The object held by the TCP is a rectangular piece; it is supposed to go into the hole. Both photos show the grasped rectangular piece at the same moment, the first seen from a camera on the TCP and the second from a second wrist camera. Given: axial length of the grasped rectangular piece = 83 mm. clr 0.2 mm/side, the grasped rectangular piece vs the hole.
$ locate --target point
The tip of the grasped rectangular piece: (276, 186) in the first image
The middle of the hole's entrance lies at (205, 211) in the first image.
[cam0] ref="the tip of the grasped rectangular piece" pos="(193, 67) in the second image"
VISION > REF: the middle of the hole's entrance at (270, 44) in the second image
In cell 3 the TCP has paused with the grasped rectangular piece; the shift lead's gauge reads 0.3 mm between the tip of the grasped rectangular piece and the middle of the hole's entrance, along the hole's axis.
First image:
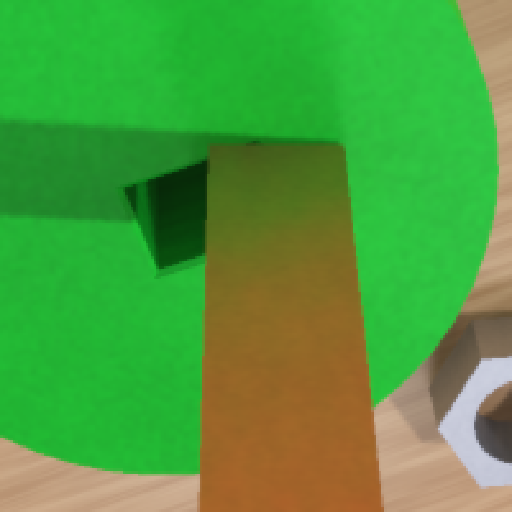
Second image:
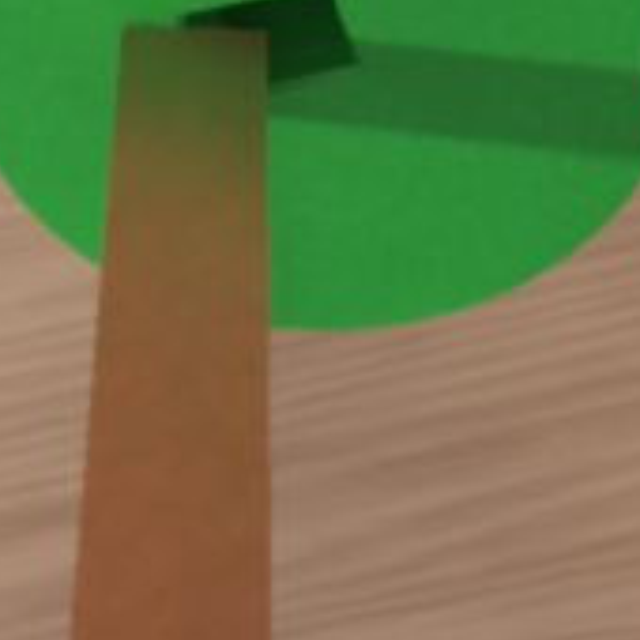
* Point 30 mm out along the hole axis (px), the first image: (216, 440)
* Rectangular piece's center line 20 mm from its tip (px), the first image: (281, 330)
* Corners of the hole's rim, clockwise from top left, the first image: (123, 191), (256, 146), (287, 230), (157, 272)
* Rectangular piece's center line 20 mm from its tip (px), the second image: (185, 274)
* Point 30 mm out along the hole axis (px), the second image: (255, 377)
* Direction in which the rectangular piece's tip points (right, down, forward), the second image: [0.04, -0.48, 0.87]
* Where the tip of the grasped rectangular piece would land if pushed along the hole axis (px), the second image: (193, 64)
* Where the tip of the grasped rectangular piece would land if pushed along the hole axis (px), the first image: (276, 184)
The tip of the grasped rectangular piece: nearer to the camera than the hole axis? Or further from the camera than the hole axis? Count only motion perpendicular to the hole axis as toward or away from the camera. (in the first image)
Nearer
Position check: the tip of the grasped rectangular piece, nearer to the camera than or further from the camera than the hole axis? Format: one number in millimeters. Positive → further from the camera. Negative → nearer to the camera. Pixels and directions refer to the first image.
-1.6
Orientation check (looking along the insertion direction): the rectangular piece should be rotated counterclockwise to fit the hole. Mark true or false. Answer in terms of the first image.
True
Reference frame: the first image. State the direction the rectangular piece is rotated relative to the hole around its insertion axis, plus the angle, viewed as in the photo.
clockwise, 18.7°
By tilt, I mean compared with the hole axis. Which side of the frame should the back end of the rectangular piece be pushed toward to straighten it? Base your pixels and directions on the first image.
Right
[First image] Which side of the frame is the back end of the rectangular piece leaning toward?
Left
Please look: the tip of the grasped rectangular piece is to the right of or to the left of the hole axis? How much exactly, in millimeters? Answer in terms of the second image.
5.0 mm left
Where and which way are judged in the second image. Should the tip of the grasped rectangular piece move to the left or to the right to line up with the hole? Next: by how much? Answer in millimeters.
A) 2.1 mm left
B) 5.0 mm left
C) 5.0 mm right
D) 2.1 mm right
C
